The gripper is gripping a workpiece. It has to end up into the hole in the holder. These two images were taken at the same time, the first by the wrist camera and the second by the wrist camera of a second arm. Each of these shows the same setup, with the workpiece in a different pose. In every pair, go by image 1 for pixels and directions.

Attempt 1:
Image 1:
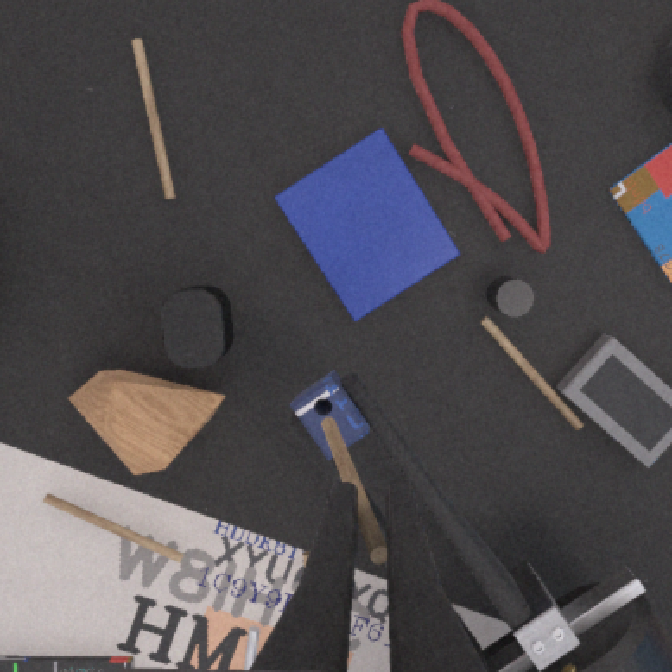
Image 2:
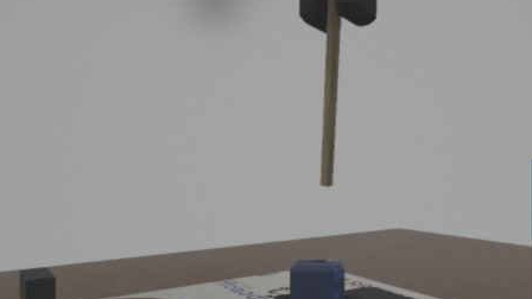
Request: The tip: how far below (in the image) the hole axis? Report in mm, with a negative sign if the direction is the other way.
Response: +1.2

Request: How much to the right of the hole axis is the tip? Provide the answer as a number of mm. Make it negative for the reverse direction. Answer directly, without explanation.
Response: +3.4
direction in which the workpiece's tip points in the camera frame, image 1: [-0.22, -0.29, 0.93]

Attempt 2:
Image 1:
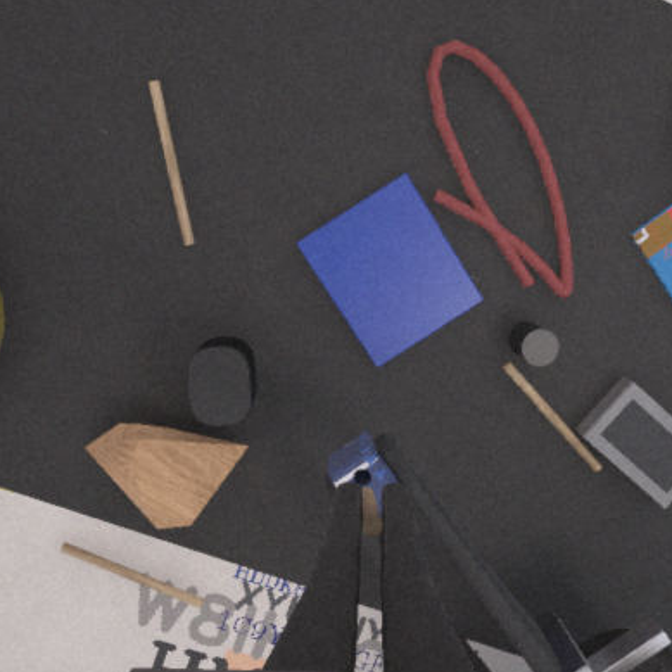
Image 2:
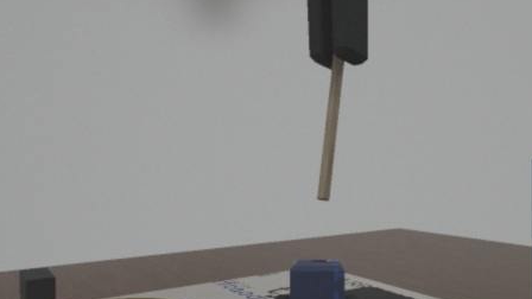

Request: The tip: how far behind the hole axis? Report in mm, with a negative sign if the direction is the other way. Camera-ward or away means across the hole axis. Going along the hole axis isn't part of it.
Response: -0.7

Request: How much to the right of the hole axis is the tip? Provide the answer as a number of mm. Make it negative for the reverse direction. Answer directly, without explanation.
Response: +0.9
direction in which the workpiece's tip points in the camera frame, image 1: [-0.02, 0.14, 0.99]

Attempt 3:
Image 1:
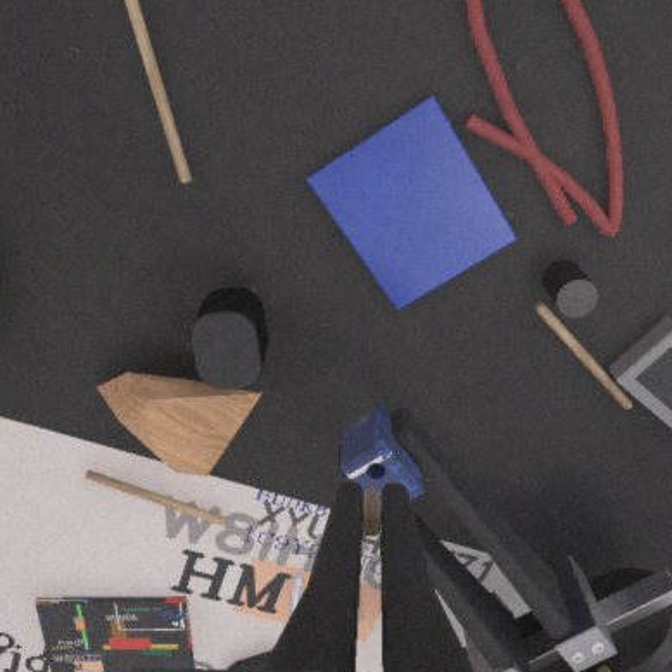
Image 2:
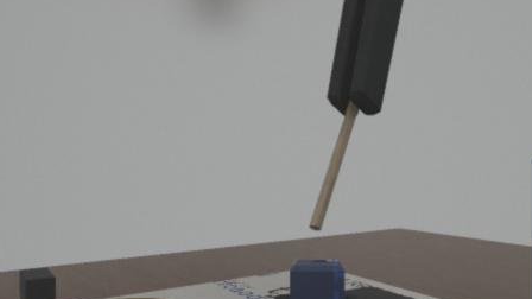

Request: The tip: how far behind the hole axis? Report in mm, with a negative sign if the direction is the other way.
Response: +1.2

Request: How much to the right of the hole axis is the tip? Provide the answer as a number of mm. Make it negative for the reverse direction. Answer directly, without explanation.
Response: -1.1
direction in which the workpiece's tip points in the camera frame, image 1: [0.00, 0.14, 0.99]

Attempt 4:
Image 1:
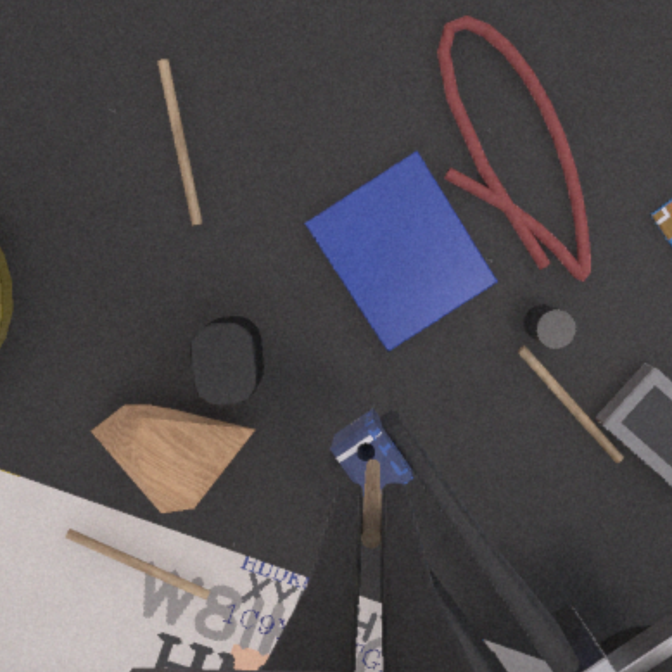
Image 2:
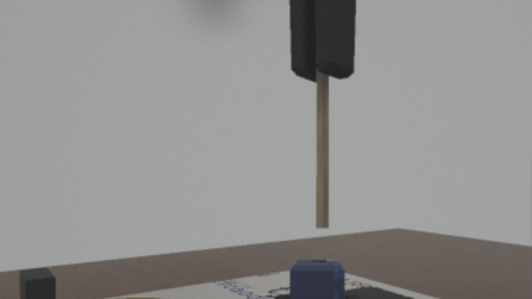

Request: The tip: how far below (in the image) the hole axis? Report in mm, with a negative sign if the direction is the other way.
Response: +1.9

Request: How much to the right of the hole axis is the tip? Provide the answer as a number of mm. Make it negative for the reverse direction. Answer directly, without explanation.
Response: +2.3
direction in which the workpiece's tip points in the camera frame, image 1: [0.01, -0.02, 1.00]

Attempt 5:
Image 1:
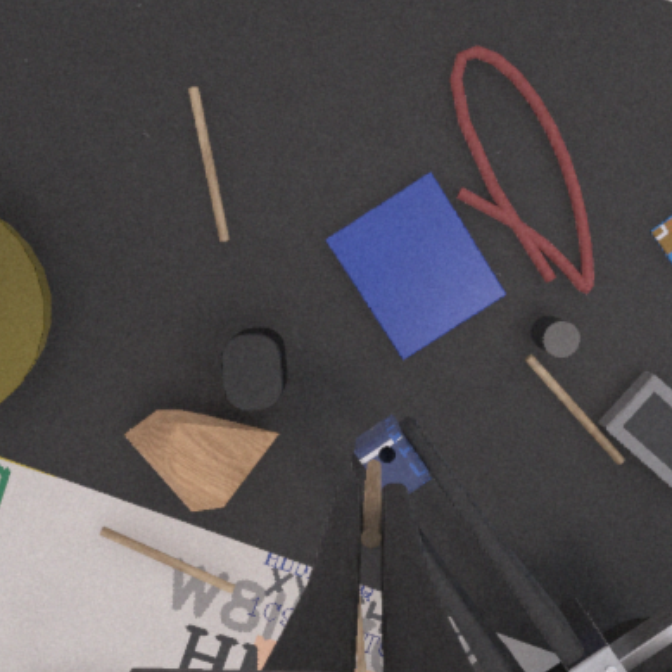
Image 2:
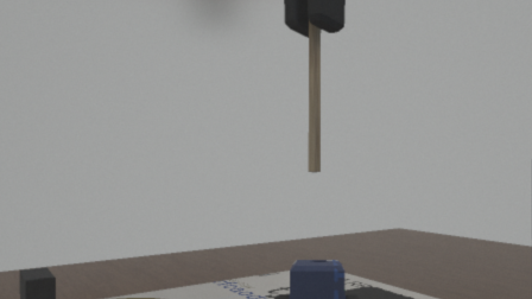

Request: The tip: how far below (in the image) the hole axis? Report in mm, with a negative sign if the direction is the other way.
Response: -2.9

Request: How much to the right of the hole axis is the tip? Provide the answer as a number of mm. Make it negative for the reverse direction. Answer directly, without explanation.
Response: -4.3
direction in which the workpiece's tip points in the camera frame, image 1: [0.01, -0.02, 1.00]

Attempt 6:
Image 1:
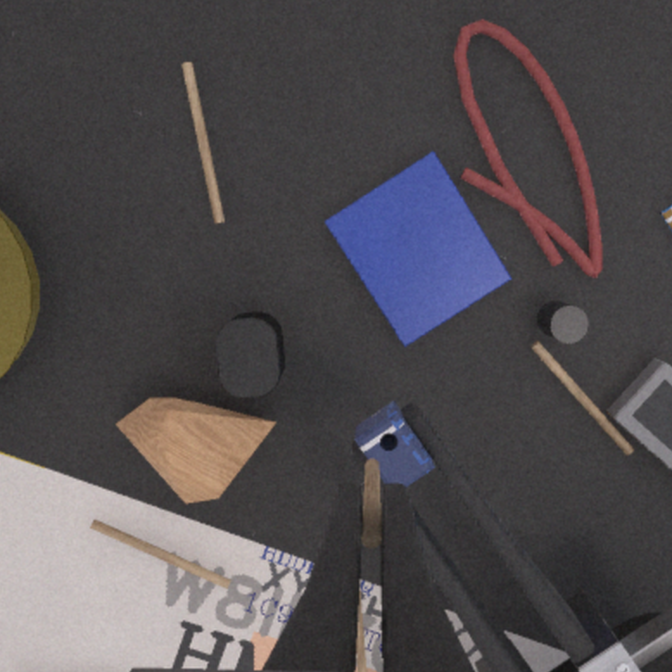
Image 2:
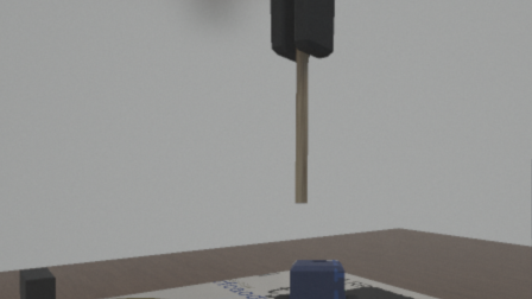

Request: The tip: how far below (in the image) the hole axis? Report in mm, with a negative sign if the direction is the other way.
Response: +3.2

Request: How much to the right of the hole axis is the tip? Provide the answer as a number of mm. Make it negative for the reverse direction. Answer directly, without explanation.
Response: -5.2
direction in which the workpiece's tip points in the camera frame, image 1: [0.01, -0.03, 1.00]
